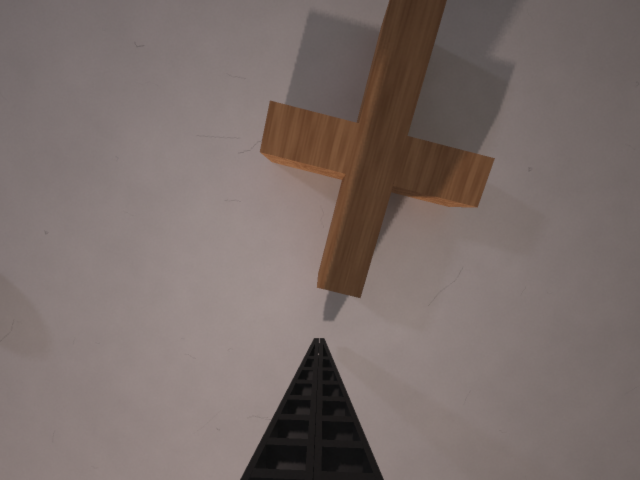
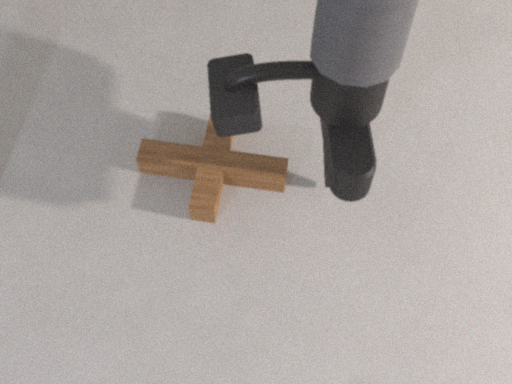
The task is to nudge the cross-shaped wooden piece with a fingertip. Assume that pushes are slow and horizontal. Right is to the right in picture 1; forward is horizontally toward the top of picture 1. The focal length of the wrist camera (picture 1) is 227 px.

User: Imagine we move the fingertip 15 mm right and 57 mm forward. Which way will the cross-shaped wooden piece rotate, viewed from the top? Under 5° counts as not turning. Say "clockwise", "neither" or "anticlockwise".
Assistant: neither

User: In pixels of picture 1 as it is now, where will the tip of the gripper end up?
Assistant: (345, 253)

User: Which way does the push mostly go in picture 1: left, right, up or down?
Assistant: up

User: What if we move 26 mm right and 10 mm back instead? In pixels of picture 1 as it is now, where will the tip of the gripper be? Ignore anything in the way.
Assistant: (360, 360)

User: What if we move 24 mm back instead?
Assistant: (319, 378)
